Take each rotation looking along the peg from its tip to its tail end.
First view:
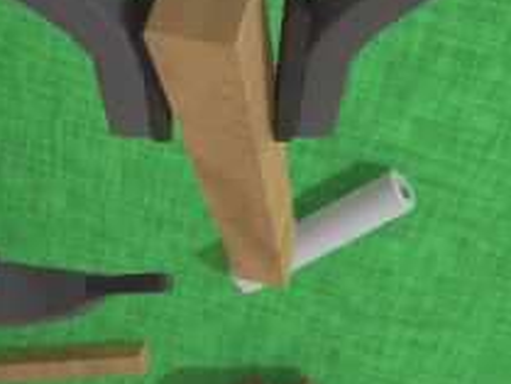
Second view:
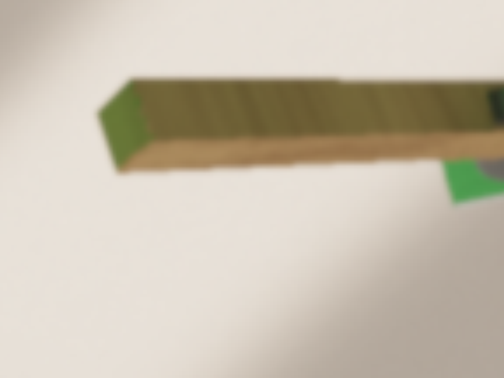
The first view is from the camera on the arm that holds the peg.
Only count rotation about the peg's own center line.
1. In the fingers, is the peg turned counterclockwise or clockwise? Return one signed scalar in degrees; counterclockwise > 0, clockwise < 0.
+15
